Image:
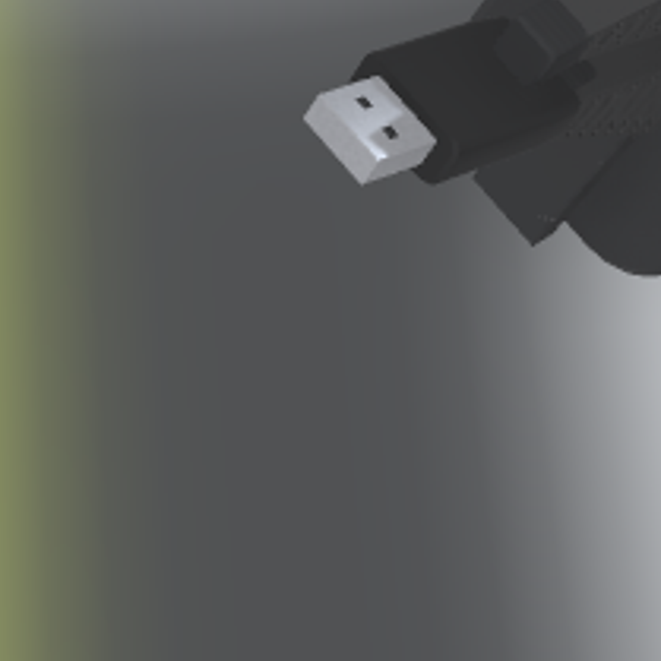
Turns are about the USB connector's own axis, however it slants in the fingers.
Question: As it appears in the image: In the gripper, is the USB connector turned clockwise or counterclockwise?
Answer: counterclockwise
